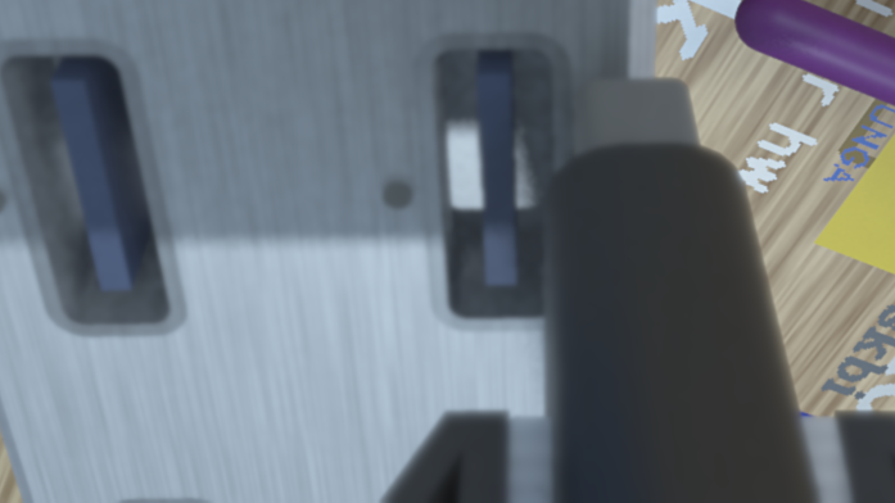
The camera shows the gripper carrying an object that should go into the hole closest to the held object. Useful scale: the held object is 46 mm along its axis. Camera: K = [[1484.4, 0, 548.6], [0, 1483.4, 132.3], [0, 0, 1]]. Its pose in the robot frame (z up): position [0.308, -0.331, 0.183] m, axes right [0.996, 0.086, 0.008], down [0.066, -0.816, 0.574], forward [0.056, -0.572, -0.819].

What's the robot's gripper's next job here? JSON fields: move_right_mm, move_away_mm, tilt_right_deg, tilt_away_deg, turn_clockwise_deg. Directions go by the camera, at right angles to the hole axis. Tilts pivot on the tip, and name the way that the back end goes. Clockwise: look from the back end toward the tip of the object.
{"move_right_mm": -8.5, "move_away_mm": -0.7, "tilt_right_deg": -2, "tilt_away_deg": 0, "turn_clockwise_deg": -1}

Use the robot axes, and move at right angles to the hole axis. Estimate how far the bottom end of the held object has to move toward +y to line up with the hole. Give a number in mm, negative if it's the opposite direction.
0

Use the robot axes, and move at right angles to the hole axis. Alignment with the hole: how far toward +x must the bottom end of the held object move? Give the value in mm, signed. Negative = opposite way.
-9

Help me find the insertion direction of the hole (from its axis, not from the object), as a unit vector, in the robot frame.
[0.00, 0.00, -1.00]

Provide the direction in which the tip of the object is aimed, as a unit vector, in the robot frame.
[-0.03, 0.00, -1.00]

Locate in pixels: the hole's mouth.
(497, 192)

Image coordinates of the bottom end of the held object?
(627, 217)

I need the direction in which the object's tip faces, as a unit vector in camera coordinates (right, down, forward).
[-0.04, -0.57, 0.82]

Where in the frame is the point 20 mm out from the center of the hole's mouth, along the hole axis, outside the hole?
(489, 411)

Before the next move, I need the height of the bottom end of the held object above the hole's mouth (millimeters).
2 mm

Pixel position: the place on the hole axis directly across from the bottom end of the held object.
(496, 212)

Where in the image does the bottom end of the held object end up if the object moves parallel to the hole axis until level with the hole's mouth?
(625, 197)
